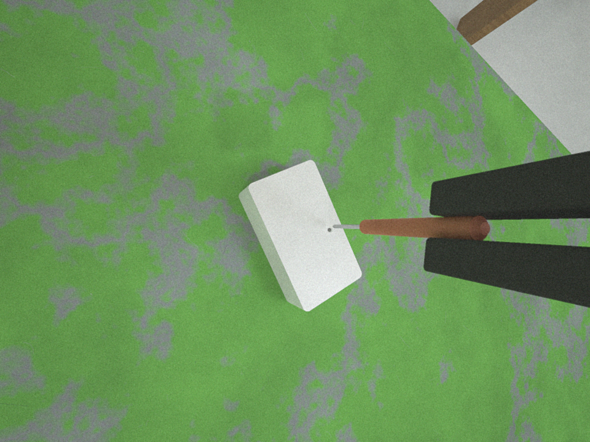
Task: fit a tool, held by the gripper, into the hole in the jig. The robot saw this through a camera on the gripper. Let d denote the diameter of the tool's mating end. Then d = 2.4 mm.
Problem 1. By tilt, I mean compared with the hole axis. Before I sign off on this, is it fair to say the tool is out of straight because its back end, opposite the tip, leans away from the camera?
No

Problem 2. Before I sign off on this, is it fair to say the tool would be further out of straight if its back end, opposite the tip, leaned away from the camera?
No

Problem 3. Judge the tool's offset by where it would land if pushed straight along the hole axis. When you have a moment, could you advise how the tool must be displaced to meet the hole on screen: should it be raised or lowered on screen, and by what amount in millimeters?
Lowered, 2.1 mm

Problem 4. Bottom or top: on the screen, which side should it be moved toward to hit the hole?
bottom

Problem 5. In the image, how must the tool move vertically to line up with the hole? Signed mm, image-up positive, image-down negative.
-2.1 mm

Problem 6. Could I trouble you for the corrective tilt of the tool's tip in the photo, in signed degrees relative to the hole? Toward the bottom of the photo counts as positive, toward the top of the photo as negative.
+3°
